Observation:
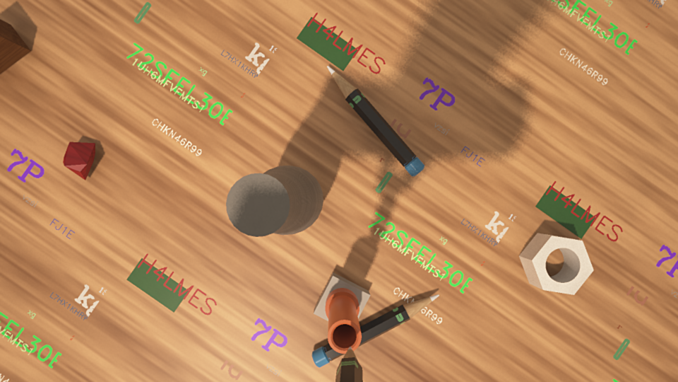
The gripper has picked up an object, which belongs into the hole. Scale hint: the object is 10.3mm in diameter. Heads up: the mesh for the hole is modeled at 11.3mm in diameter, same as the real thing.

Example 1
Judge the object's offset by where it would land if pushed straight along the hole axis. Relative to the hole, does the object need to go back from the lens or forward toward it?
Forward toward the lens, 3.5 mm.

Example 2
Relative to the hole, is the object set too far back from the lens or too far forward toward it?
Too far back from the lens, 3.5 mm.

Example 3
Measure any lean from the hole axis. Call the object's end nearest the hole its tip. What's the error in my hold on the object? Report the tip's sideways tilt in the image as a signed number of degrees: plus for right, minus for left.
3°

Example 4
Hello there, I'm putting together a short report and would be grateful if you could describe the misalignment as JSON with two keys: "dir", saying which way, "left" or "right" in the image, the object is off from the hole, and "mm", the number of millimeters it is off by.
{"dir": "right", "mm": 2.1}

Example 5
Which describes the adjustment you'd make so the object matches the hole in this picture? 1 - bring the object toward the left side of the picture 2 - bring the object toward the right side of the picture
1
